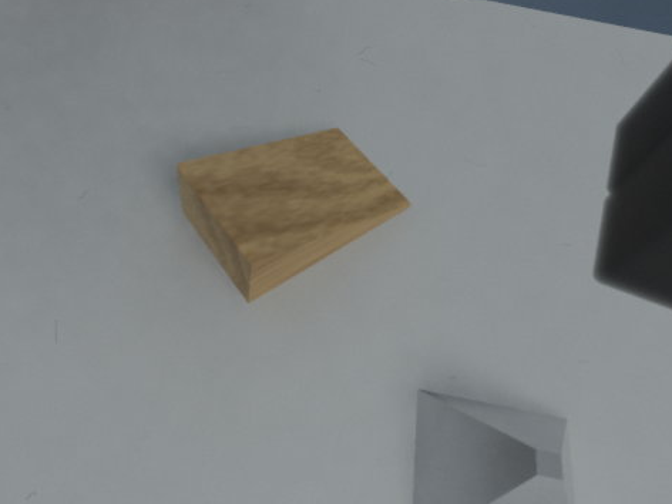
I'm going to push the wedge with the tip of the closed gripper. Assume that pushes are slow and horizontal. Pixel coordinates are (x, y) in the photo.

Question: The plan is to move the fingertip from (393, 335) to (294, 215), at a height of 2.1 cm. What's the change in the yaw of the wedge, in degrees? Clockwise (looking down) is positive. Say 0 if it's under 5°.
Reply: 0
